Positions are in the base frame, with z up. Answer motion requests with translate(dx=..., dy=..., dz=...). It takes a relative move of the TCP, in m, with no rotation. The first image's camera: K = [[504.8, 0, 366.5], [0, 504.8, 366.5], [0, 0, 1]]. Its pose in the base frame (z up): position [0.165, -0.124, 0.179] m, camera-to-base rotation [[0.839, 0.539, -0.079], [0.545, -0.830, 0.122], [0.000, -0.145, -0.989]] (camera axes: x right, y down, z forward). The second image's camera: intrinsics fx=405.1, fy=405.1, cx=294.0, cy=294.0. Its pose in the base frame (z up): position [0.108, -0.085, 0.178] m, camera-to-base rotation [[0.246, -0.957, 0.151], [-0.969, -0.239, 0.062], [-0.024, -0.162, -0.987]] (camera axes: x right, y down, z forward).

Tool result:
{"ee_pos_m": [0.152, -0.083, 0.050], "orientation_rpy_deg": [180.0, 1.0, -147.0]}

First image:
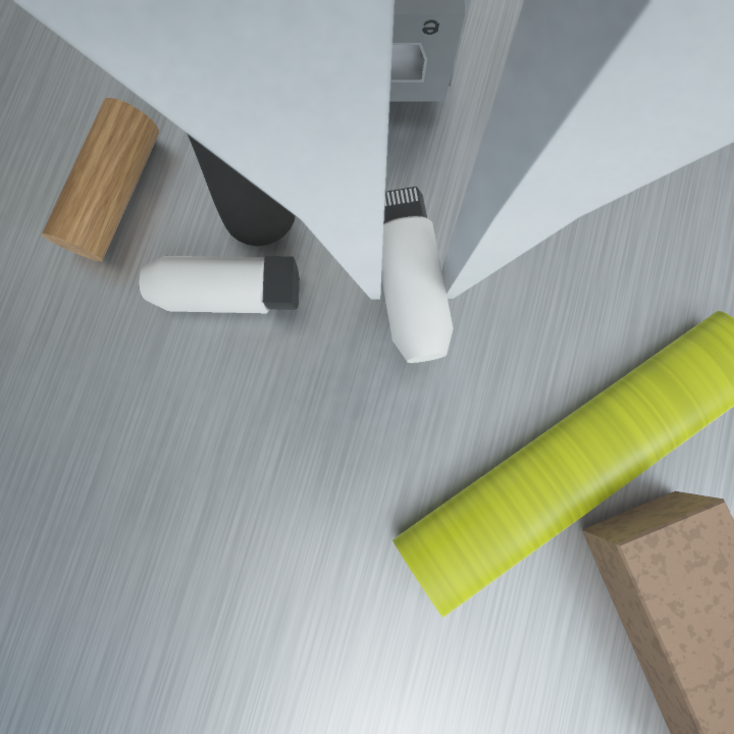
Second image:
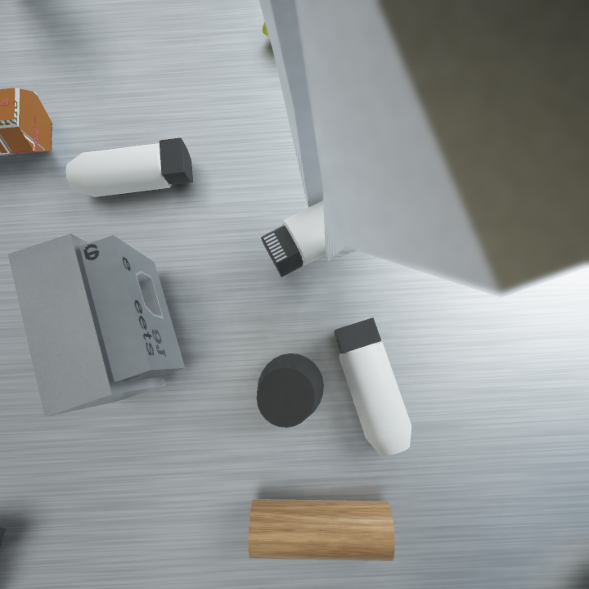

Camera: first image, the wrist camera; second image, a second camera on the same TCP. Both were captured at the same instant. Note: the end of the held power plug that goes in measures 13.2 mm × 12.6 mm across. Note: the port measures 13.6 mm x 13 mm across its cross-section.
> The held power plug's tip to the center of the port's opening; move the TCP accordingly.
translate(dx=-0.021, dy=0.034, dz=0.000)
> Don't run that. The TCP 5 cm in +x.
translate(dx=0.050, dy=0.000, dz=0.000)
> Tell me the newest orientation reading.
[180.0, 1.0, -147.0]
